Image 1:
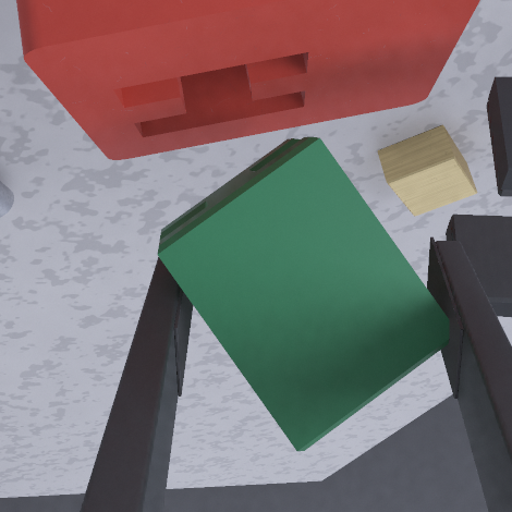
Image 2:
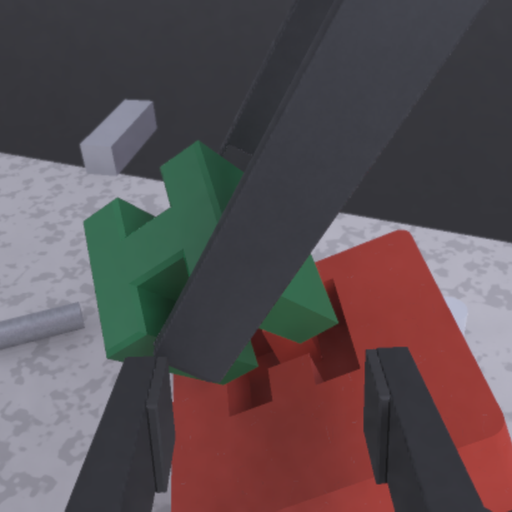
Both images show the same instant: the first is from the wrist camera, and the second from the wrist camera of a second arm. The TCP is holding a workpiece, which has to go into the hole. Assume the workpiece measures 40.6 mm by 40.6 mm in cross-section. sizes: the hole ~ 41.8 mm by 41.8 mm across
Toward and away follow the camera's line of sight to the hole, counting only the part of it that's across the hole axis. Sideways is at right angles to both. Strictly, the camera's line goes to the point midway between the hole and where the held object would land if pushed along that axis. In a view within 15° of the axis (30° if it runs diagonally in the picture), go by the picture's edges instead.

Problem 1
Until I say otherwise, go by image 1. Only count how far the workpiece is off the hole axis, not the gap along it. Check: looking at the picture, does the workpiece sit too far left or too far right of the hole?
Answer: Too far left

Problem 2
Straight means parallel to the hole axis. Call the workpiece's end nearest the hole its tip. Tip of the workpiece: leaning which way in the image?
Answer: Left

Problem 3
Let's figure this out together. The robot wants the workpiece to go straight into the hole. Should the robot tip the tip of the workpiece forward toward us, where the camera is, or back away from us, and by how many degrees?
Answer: Back away from us, 16 degrees.

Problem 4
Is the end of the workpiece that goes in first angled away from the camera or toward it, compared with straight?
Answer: toward
